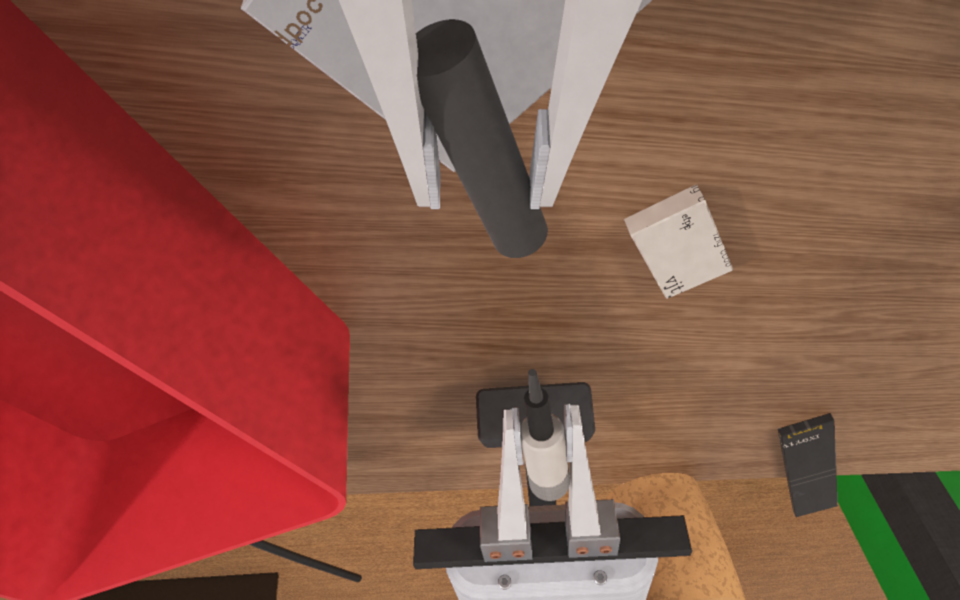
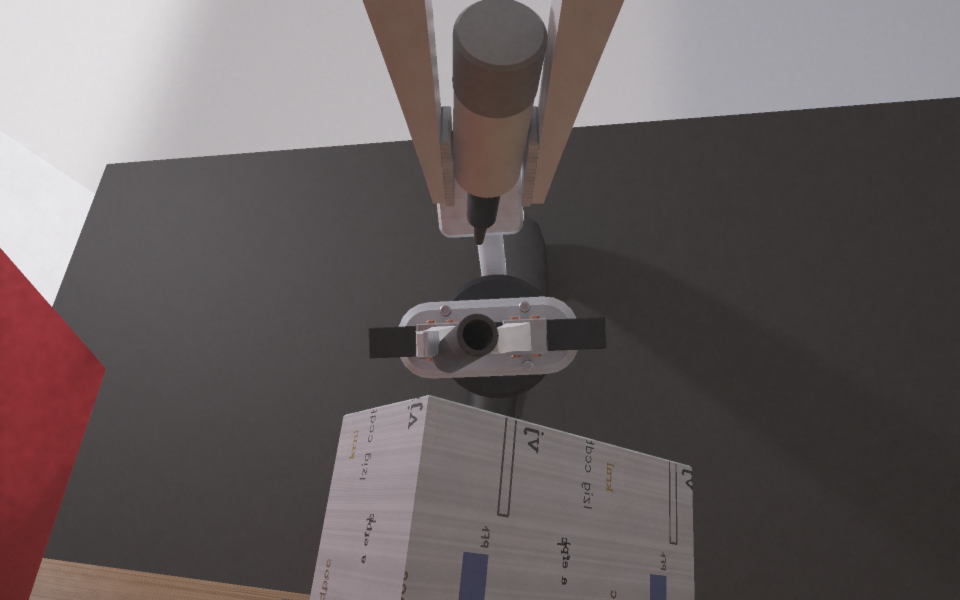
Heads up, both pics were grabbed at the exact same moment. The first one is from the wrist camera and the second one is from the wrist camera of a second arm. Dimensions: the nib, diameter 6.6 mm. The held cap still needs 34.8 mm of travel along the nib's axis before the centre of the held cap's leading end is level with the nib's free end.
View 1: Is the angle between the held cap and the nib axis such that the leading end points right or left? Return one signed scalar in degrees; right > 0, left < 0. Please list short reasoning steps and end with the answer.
Leading end at (520, 235)
30 mm back along its center line: (474, 130)
If it were straight, that would be at (502, 105)
The difference has a component of 31.1 px left
At about 6.15 px/mm, that's 31.1 / 6.15 = 5.1 mm
Its back end leans asin(5.1 / 30) = 10° that way, so its leading end points right
Answer: 10

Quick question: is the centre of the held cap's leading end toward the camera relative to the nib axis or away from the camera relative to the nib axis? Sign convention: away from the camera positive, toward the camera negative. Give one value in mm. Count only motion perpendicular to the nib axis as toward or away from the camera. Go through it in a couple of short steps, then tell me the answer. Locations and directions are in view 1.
Leading end at (520, 235), nib at (532, 372)
Gap along the axis ≈ 34.8 mm
Pushed straight on, it lands at (535, 338)
Its miss has a component of 33.5 px away from the camera
Scale that way ≈ 3.48 px/mm
Offset = 33.5 / 3.48 = 9.6 mm
Answer: 9.6

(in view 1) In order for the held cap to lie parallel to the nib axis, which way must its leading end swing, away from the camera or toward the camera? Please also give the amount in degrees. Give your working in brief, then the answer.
If it were straight, the held cap would be seen about 46° from end-on
It's seen about 38° from end-on
Its back end leans 46 - 38 = 8° toward the camera, so its leading end points away from the camera
Answer: toward, 8 degrees

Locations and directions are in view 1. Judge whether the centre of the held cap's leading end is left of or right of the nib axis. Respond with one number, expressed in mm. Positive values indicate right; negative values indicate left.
1.9

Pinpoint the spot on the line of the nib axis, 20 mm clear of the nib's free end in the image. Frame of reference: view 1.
(523, 319)

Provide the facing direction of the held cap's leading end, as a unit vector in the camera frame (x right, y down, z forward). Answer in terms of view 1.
[0.30, 0.48, 0.82]

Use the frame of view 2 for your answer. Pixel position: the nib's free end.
(479, 240)

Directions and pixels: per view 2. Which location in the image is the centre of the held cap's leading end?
(478, 334)

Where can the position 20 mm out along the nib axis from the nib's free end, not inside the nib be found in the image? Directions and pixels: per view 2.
(475, 277)

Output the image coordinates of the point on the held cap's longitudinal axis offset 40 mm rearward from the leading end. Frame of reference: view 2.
(452, 353)

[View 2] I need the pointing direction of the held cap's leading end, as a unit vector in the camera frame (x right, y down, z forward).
[0.21, -0.20, -0.96]

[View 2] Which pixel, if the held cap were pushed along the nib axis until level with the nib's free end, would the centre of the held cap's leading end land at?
(485, 282)

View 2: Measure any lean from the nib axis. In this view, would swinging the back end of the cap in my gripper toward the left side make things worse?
Yes
